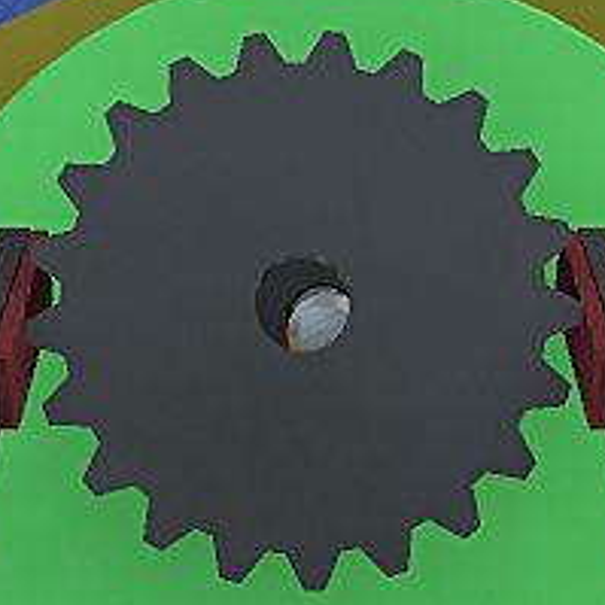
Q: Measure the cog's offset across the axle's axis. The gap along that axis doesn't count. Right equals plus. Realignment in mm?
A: 2.3 mm

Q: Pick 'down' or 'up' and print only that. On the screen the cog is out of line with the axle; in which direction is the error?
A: up

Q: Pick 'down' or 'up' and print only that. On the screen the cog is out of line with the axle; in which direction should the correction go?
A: down

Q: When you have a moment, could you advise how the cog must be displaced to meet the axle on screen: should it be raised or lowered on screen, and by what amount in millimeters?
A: Lowered, 2.8 mm

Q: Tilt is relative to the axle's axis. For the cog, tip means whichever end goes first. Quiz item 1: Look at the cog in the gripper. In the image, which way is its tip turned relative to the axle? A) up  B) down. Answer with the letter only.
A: B
